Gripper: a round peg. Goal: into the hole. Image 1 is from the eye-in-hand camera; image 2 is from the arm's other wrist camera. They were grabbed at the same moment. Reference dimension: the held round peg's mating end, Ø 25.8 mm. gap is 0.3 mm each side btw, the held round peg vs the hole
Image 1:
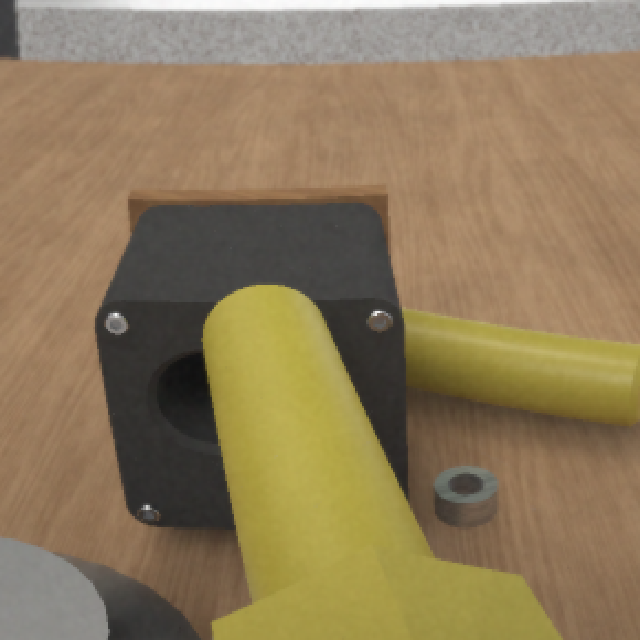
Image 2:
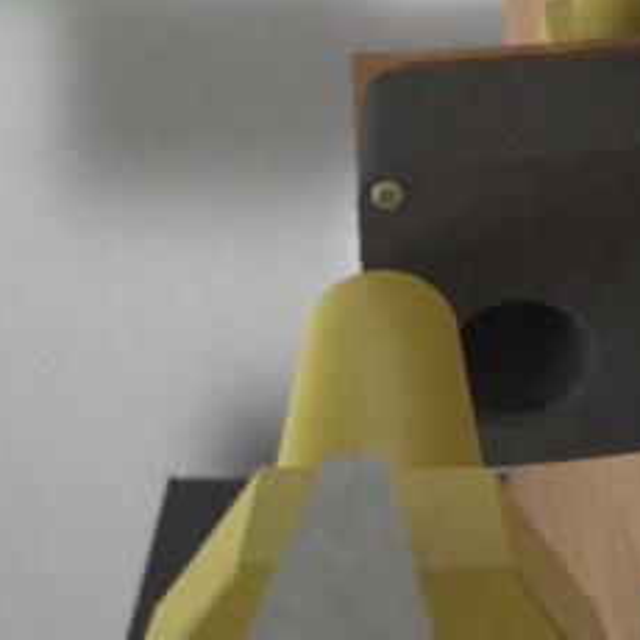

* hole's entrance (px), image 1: (213, 404)
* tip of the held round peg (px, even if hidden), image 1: (263, 333)
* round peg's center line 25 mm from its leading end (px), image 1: (282, 396)
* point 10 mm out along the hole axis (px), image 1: (209, 428)
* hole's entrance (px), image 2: (517, 364)
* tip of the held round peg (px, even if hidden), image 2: (382, 333)
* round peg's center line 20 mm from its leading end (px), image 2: (381, 375)
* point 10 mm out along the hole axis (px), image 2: (523, 392)
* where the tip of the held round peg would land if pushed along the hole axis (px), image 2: (382, 312)
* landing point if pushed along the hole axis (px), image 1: (264, 315)
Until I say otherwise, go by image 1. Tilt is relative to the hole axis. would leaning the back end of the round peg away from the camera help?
yes
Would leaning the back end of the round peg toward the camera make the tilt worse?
Yes
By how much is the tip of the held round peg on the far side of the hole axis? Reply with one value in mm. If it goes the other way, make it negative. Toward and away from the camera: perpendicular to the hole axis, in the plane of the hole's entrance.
-26
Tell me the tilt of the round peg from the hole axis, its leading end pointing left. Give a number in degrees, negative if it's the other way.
10
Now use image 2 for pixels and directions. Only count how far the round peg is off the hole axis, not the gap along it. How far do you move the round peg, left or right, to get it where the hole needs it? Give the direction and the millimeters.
23 mm right
